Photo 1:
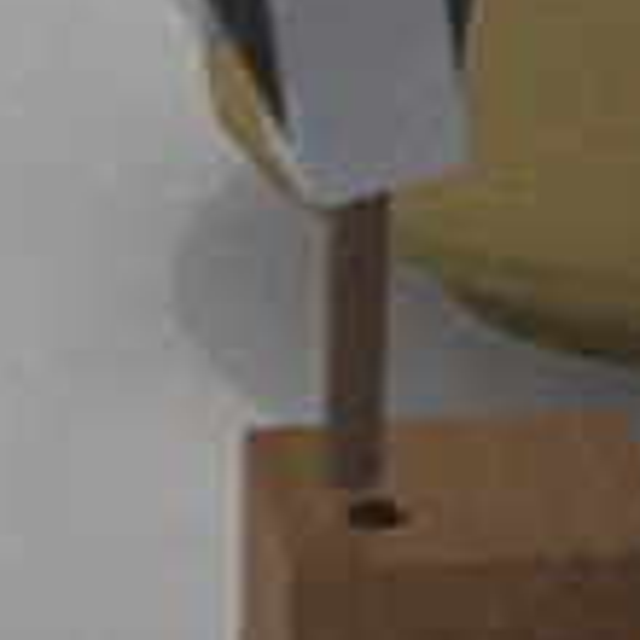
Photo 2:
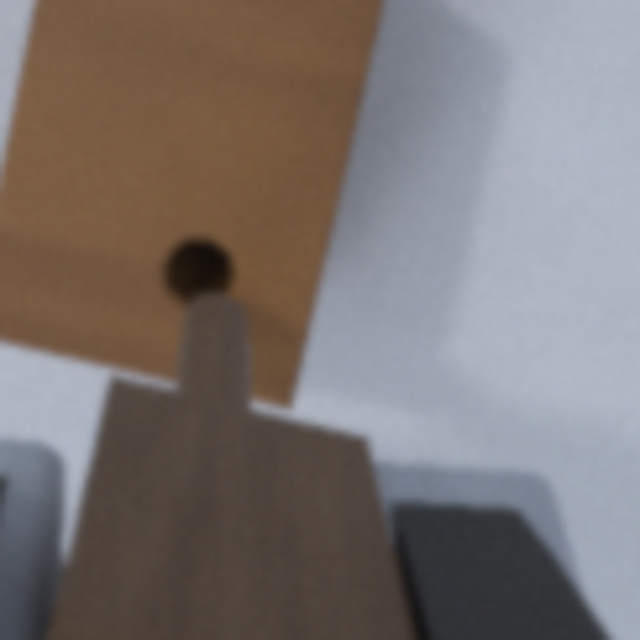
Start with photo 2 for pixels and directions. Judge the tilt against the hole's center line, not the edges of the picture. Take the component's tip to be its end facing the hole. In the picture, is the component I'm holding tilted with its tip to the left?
Yes
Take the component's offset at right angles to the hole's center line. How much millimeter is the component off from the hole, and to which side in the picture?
1.4 mm to the right
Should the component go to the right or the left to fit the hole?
It should go to the left.
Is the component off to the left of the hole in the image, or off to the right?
It's off to the right.
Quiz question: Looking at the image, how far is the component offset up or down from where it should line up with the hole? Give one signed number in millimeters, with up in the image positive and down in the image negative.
-2.7 mm
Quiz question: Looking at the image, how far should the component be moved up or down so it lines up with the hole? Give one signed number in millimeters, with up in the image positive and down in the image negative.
+2.7 mm
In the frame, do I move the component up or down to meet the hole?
up
